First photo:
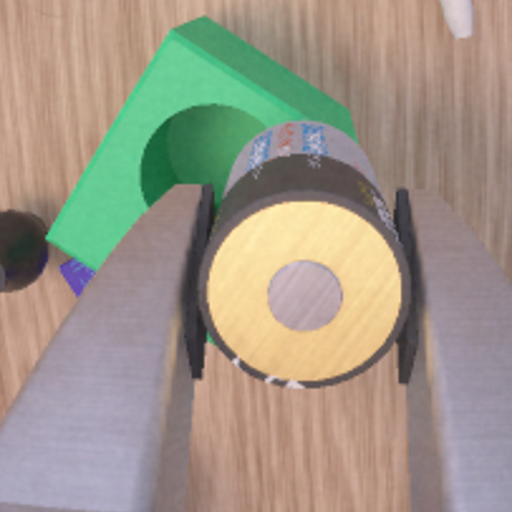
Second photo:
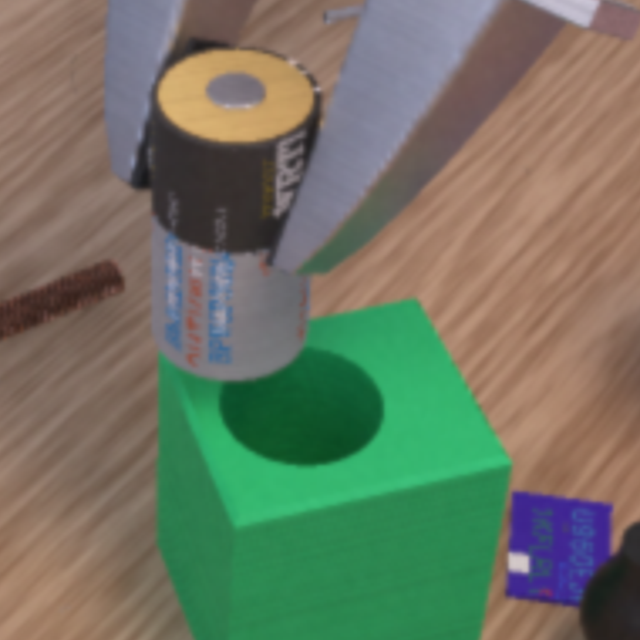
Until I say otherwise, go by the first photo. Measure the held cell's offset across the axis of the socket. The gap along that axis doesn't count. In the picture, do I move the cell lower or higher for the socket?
Move it higher in the picture.
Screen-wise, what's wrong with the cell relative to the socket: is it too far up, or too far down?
It's too far down on the screen.
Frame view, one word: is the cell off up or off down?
down
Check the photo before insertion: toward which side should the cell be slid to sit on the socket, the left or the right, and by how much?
The left, 21 mm
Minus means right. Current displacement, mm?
-21 mm
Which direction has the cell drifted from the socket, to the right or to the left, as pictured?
It has drifted to the right.
